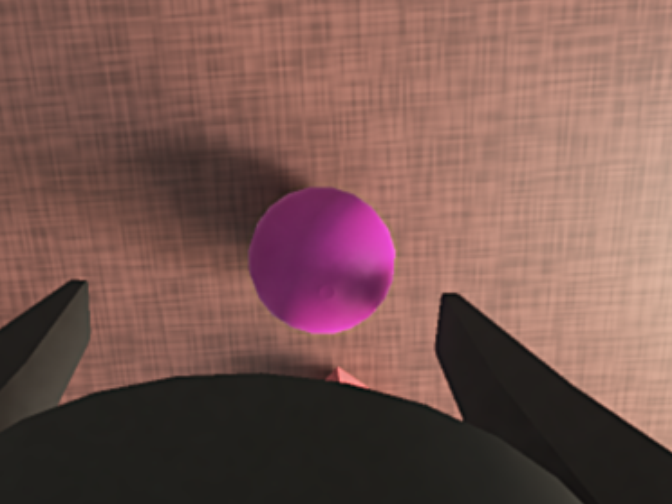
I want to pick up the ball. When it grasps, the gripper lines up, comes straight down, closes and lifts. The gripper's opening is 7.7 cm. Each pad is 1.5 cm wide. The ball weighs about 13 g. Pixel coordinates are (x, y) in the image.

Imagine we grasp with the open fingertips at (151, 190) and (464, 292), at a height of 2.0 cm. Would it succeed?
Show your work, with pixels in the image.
Way in: clear.
The fingers overlap it by 1.4 cm from their tips.
Width at the pads: 3.3 cm
Once gripped, the pads press on it about 10° from head-on.
Weight: about 13 g
Center of mass: (320, 259), 0.4 cm horizontally from the middle of where it's gripped
The pads can hold that.
Answer: Yes.
